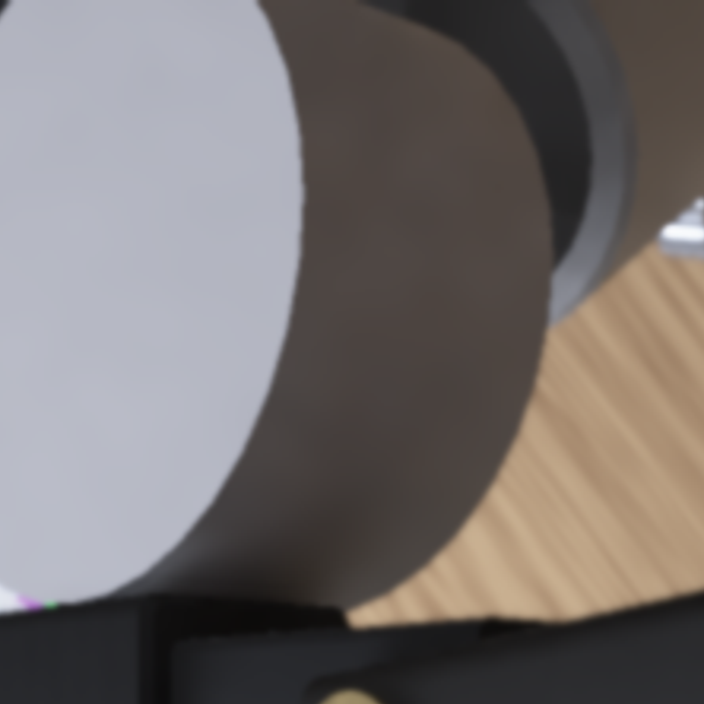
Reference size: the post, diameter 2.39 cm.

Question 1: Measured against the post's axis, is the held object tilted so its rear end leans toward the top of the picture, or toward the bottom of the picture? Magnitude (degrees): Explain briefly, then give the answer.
Leading end at x=318, y=328
10 mm back along its center line: x=169, y=297
If it were straight, that would be at x=200, y=420
The difference has a component of 117.2 px toward the top of the picture
At about 21.17 px/mm, that's 117.2 / 21.17 = 5.5 mm
Its rear end leans asin(5.5 / 10) = 33° that way, so its leading end points toward the bottom of the picture
Answer: 33° up
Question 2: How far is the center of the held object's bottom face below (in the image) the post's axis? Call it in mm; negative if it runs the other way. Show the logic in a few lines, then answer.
Leading end at x=318, y=328, post at x=420, y=142
Gap along the axis ≈ 10.4 mm
Pushed straight on, it lands at x=427, y=244
Its miss has a component of 86.1 px toward the bottom of the picture
Scale that way ≈ 19.05 px/mm
Offset = 86.1 / 19.05 = 4.5 mm
Answer: 4.5
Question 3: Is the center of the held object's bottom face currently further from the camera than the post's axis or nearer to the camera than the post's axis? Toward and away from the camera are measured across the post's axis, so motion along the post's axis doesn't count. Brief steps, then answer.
Leading end at x=318, y=328, post at x=420, y=142
Gap along the axis ≈ 10.4 mm
Pushed straight on, it lands at x=427, y=244
Its miss has a component of 51.5 px further from the camera
Scale that way ≈ 15.38 px/mm
Offset = 51.5 / 15.38 = 3.3 mm
Answer: further
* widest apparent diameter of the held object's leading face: 606 px
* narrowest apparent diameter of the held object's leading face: 406 px
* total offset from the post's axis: 5.6 mm
